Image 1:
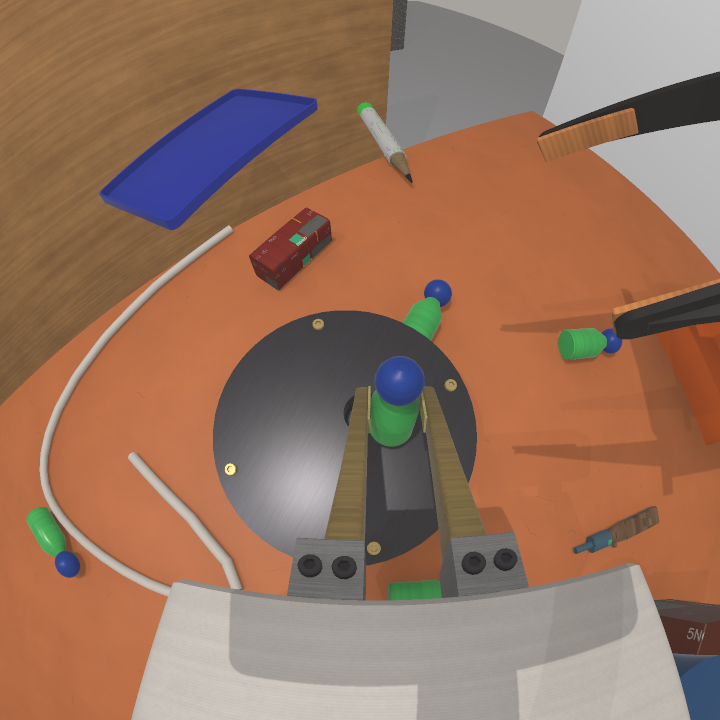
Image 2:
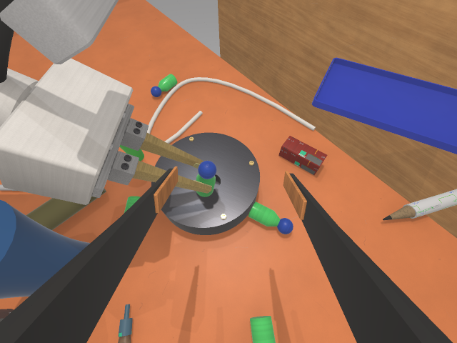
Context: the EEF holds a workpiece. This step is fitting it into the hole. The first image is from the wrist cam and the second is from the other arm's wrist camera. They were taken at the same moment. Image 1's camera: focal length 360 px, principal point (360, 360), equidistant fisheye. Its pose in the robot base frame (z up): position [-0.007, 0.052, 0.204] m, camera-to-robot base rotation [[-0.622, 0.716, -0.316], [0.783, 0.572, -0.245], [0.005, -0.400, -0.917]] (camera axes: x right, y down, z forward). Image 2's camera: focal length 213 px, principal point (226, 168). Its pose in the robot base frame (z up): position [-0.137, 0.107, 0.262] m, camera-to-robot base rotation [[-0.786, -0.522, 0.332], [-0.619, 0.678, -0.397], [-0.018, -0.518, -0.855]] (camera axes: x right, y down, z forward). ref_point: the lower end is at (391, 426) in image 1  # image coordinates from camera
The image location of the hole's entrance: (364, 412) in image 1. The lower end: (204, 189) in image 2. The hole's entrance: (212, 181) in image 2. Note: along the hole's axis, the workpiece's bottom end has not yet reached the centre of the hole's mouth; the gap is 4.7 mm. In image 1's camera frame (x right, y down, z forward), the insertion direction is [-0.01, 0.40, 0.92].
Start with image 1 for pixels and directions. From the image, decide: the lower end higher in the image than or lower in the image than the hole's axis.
lower

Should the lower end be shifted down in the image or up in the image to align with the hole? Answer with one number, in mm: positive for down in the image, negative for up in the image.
-8.0

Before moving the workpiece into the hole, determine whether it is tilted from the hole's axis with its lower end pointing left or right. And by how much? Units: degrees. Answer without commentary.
0°

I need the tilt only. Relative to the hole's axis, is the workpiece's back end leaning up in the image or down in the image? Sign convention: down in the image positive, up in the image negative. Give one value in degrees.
-10

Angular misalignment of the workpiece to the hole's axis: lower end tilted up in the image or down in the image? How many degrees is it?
down, 10°
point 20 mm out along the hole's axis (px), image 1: (365, 401)
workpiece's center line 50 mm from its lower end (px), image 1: (401, 372)
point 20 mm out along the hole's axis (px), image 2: (210, 173)
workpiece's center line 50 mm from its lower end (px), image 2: (207, 166)
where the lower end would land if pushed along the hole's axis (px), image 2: (205, 190)
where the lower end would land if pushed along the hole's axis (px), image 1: (390, 428)
